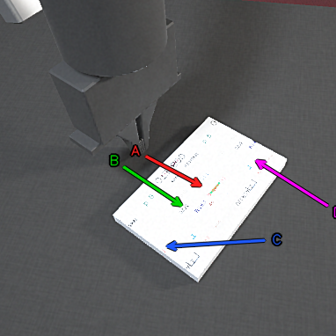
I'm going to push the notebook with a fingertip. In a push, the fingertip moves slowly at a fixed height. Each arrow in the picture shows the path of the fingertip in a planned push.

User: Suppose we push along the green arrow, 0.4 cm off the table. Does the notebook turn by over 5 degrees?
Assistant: Yes
